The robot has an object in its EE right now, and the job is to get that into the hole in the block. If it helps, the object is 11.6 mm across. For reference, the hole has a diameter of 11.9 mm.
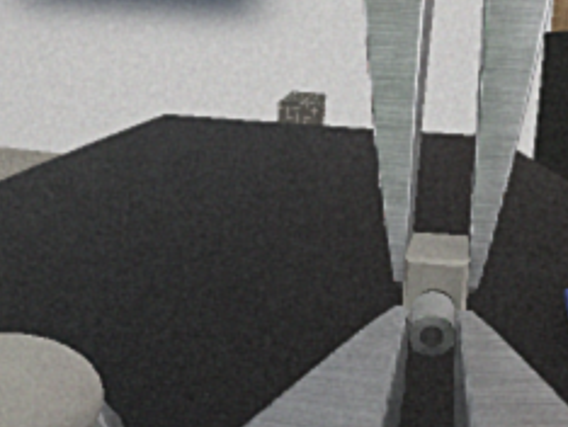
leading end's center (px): (433, 311)
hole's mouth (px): (434, 307)
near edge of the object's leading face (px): (436, 291)
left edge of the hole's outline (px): (415, 304)
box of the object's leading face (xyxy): [411, 291, 454, 330]
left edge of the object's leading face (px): (411, 308)
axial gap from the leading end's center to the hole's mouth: 23 mm
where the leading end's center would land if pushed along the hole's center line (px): (437, 285)
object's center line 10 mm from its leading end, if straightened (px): (430, 325)

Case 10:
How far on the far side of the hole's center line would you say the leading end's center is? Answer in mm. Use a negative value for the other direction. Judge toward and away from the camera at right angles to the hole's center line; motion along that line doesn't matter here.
-7

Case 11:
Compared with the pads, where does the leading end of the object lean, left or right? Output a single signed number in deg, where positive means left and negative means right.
0
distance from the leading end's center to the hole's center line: 7 mm
